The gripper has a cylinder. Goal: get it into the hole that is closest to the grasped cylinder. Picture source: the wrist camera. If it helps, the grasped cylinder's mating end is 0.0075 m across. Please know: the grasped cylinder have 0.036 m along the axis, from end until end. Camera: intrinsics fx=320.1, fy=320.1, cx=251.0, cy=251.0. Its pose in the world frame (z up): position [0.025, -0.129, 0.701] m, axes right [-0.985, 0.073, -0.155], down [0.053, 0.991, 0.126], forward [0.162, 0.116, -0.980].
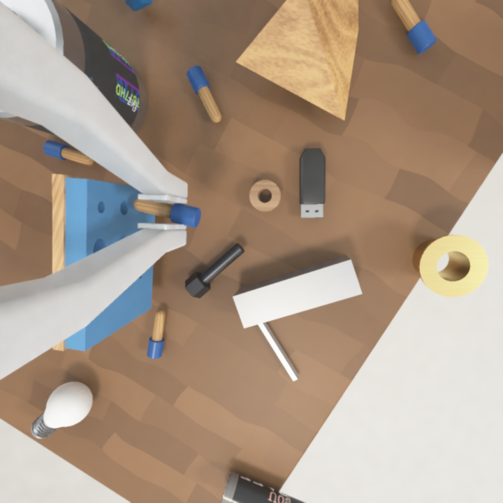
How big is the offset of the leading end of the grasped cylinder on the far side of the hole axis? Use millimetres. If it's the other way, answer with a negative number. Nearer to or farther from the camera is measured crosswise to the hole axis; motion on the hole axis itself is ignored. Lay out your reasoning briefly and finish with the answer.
Leading end at (134, 203), hole at (124, 207)
Gap along the axis ≈ 5.4 mm
Pushed straight in, it lands at (125, 202)
Its miss has a component of 0.9 px farther from the camera
Scale that way ≈ 0.99 px/mm
Offset = 0.9 / 0.99 = 0.9 mm
So: 0.9

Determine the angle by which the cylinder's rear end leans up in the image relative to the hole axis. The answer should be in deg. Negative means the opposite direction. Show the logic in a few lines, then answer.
Leading end at (134, 203)
30 mm back along its center line: (186, 215)
If it were straight, that would be at (187, 207)
The difference has a component of 7.8 px down in the image
At about 1.88 px/mm, that's 7.8 / 1.88 = 4.1 mm
Its rear end leans asin(4.1 / 30) = 8° that way, so its leading end points up in the image
So: -8

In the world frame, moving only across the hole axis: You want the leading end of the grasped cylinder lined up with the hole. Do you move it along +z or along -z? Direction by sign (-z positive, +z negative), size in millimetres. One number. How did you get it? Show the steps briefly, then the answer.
Move down in the image ≈ 3.0 mm, along [0.16, 0.99, 0.03]
Move farther from the camera ≈ -0.9 mm, along [0.00, 0.03, -1.00]
z: 3.0 × 0.03 + -0.9 × -1.0 = 1.0 mm
So: -1.0

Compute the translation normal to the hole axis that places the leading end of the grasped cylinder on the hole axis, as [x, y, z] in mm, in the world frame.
[0.5, 2.9, 1.0]

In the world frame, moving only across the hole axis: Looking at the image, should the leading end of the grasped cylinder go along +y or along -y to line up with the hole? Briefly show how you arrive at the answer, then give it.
Move down in the image ≈ 3.0 mm, along [0.16, 0.99, 0.03]
Move farther from the camera ≈ -0.9 mm, along [0.00, 0.03, -1.00]
y: 3.0 × 0.99 + -0.9 × 0.03 = 2.9 mm
So: +y

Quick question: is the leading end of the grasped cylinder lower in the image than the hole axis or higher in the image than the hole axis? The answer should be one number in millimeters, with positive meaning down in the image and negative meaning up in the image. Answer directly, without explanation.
-3.0
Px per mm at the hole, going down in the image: 1.8
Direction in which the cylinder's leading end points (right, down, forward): [-0.96, -0.24, 0.12]
